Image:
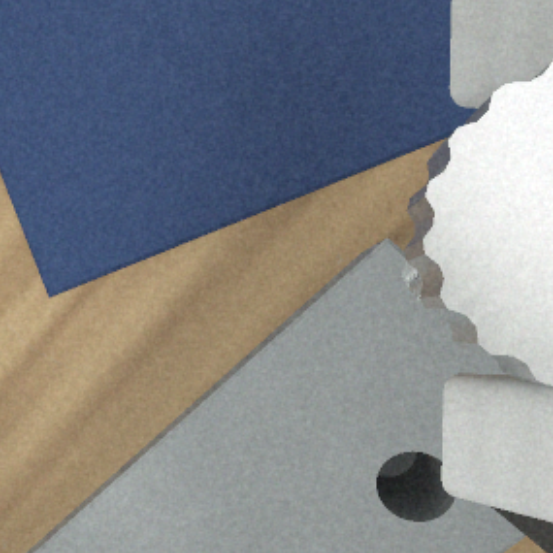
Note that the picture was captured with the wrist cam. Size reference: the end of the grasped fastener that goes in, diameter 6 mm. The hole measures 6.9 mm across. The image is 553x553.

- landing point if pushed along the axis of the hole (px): (416, 276)
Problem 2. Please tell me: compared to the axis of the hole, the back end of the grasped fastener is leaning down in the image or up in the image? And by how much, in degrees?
up, 1°
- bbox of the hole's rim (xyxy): [376, 451, 456, 521]
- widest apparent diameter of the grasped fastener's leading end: 80 px
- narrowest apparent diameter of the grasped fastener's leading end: 69 px
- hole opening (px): (415, 486)
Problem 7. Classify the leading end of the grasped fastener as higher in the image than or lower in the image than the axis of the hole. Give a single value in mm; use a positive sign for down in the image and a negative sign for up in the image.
-20.6
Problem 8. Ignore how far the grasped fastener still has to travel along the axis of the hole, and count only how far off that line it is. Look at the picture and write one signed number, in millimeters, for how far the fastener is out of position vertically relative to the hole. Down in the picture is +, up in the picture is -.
-20.6 mm
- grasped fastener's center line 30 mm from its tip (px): (546, 243)
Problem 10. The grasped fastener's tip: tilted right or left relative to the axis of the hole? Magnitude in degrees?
0°
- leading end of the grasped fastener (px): (442, 271)
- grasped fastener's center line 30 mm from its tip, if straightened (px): (545, 251)
